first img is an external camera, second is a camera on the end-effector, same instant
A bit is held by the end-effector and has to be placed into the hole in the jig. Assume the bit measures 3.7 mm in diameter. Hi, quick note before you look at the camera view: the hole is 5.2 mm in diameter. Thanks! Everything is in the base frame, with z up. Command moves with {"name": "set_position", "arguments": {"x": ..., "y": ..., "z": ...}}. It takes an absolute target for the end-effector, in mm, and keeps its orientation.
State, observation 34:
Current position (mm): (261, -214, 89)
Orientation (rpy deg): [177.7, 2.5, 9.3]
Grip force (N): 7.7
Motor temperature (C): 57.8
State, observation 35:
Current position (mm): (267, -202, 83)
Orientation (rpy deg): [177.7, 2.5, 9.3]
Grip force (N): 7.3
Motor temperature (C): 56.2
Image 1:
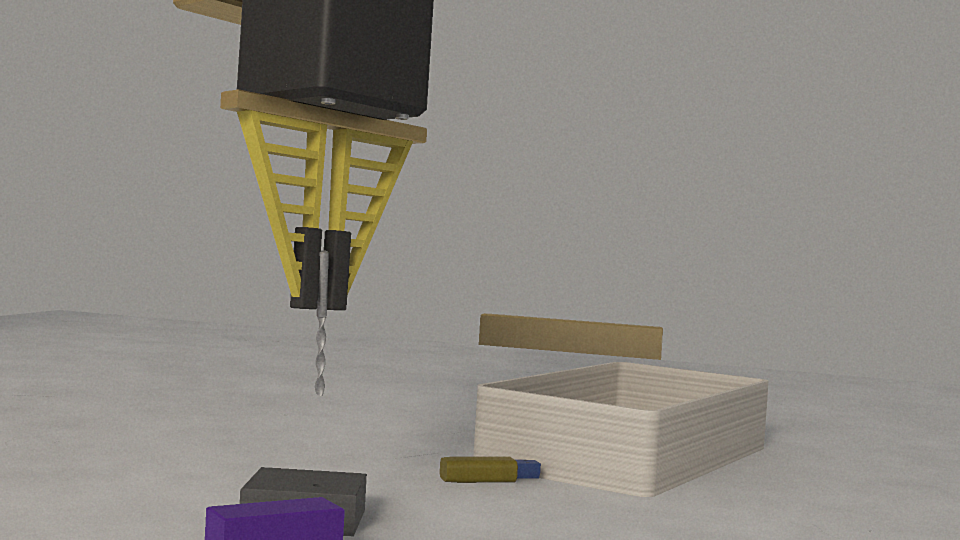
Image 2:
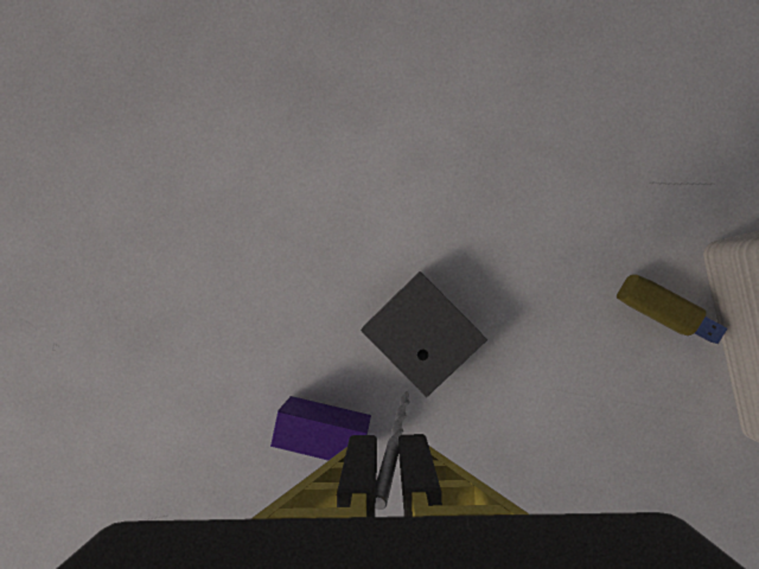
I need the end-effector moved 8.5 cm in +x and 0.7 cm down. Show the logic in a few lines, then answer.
Now at (267, -202, 83)
Move by (85, 0, -7)
x: 267 + 85 = 352
y: -202 + 0 = -202
z: 83 - 7 = 76
Answer: {"name": "set_position", "arguments": {"x": 352, "y": -202, "z": 76}}
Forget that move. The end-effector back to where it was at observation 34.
{"name": "set_position", "arguments": {"x": 261, "y": -214, "z": 89}}
